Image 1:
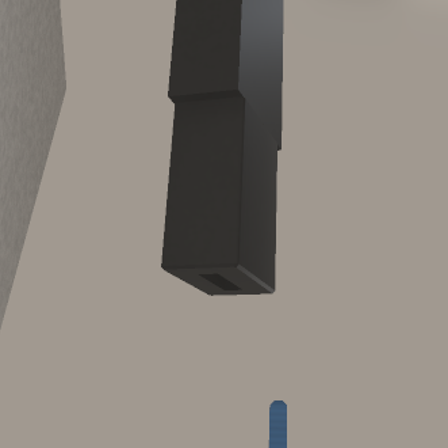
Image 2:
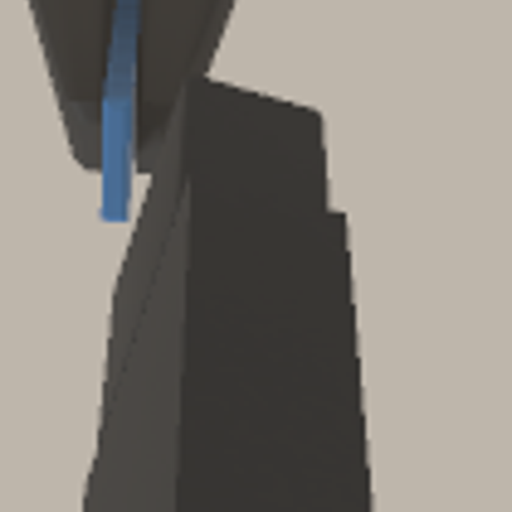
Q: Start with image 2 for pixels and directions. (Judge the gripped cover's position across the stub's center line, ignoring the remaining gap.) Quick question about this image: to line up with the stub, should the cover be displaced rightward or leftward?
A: It should be displaced leftward.
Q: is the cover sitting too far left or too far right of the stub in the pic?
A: too far right
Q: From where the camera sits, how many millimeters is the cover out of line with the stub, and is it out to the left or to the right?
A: 6.1 mm, to the right
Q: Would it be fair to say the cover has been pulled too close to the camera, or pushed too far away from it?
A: pulled
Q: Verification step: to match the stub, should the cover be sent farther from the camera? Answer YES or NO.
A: YES
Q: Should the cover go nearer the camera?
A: No
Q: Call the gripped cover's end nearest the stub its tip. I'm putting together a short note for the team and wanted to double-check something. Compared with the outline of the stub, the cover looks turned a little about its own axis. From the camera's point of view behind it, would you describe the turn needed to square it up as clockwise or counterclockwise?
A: Counterclockwise
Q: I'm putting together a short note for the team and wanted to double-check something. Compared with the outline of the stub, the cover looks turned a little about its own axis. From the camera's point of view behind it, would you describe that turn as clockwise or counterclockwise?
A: Clockwise
